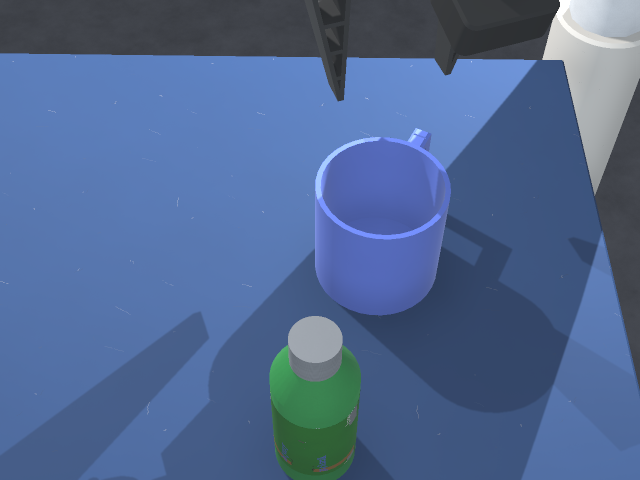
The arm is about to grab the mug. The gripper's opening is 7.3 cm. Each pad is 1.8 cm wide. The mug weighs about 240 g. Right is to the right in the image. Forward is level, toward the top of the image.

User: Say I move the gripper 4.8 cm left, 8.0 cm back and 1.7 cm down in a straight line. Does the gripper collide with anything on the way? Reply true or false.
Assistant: false
